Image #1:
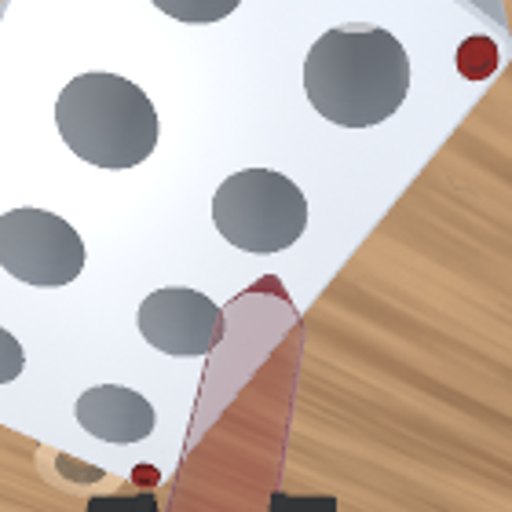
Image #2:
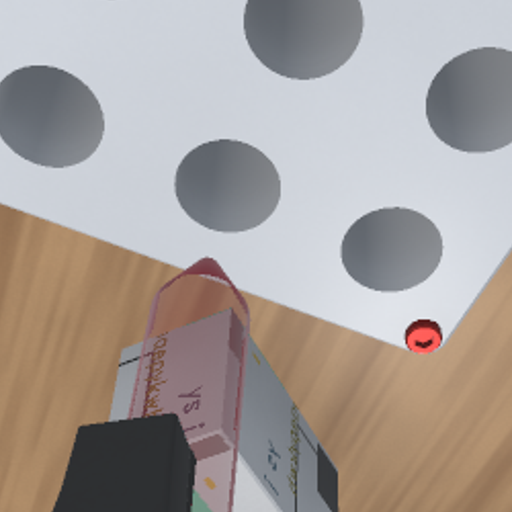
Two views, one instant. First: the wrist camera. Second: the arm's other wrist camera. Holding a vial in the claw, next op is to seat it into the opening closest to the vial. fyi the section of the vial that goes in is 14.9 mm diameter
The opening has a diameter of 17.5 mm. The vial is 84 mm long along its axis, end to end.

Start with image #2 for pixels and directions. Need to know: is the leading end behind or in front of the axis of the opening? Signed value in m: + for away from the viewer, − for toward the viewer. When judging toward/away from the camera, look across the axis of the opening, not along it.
0.0036
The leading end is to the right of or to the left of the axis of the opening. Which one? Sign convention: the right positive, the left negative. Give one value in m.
-0.0018
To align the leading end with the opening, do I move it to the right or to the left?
Right
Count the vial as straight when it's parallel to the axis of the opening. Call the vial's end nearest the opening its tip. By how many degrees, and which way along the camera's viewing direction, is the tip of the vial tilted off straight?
4° away from the camera
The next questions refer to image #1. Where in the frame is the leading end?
(270, 282)
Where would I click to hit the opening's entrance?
(259, 212)
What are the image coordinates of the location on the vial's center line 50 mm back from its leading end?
(225, 494)
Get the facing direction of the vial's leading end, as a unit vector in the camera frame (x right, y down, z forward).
[0.09, -0.73, 0.67]
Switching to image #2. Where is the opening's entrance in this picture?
(227, 187)
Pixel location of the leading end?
(207, 267)
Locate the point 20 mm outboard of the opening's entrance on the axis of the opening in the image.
(220, 260)
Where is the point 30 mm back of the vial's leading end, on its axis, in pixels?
(189, 387)
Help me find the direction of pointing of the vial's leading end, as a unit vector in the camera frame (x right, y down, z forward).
[0.03, -0.69, 0.72]
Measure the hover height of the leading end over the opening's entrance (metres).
0.0173 m
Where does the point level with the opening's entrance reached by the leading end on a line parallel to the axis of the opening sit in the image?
(214, 204)
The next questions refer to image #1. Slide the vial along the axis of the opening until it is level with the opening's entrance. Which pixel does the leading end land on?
(276, 226)
